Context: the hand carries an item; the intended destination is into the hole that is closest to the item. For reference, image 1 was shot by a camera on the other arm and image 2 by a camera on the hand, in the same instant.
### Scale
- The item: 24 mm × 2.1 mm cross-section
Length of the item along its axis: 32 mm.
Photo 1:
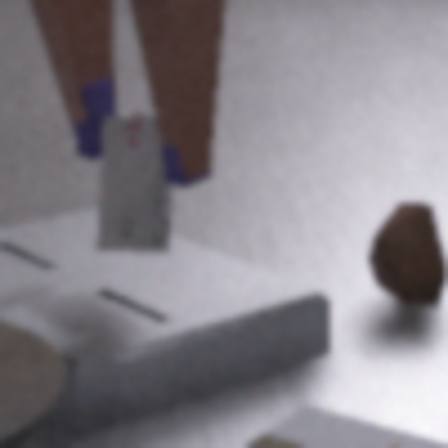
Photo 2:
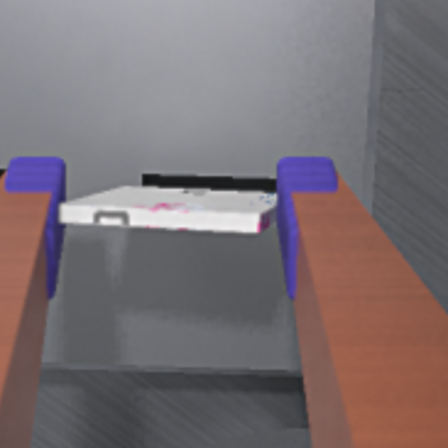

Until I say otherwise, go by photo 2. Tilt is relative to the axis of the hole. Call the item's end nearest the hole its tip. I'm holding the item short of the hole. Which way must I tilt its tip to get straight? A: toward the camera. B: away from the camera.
A

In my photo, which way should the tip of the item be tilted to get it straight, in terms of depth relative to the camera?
Toward the camera

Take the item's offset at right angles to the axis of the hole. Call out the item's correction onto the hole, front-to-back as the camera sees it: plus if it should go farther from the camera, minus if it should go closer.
+3 mm

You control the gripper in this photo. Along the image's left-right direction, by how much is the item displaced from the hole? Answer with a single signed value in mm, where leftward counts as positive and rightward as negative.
+3 mm

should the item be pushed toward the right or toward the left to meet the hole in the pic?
toward the right

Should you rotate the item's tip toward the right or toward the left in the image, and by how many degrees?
Toward the left, 11°

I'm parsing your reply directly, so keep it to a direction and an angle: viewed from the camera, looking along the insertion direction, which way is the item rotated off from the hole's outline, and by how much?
counterclockwise 2°
